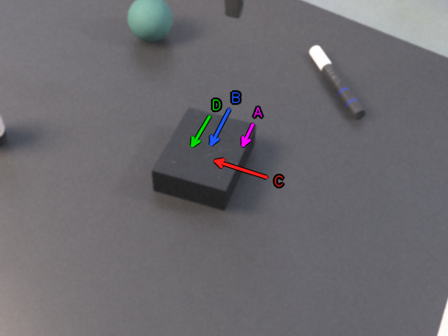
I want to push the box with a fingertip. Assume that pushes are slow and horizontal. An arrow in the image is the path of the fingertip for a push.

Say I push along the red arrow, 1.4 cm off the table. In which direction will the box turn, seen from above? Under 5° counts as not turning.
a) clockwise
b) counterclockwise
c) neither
c
